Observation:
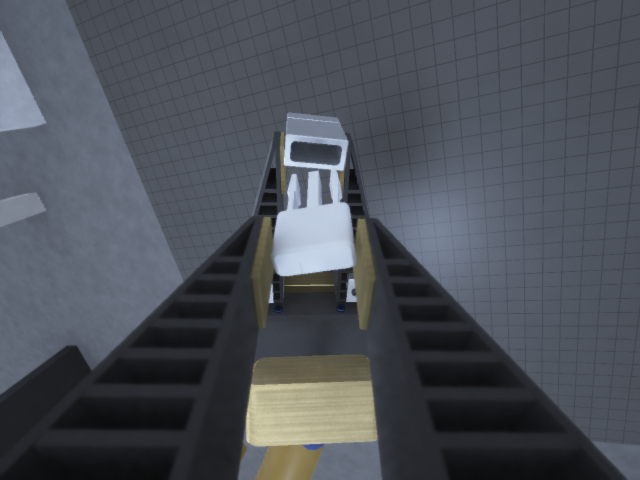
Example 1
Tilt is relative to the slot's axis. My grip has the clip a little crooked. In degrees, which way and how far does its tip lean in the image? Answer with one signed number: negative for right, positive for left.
-4°
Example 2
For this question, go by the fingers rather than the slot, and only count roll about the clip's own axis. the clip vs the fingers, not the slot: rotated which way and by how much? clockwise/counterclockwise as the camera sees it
counterclockwise, 11°
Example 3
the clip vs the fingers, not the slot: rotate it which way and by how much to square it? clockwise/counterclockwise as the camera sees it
clockwise, 11°
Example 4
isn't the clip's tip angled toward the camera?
yes
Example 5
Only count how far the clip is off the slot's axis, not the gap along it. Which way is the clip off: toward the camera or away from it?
Away from the camera, 5.4 mm.
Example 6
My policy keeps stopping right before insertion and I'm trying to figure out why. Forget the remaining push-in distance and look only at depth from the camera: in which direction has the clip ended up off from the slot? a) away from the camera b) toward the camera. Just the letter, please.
a
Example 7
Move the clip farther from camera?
No
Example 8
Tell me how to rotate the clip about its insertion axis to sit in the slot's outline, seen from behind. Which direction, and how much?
Clockwise, 17 degrees
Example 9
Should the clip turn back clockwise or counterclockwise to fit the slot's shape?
clockwise
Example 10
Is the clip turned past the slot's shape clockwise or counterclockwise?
counterclockwise
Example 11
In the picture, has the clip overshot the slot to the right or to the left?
It has overshot to the left.
